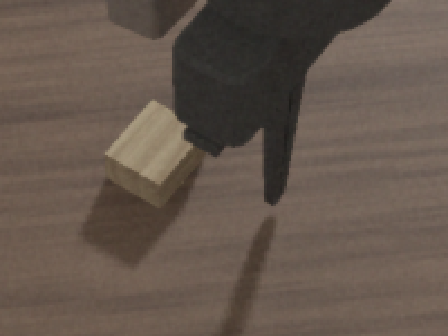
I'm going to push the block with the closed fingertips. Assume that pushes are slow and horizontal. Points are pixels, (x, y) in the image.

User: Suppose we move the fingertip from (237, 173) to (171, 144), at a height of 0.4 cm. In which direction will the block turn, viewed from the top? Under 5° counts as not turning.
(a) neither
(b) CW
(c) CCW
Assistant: c
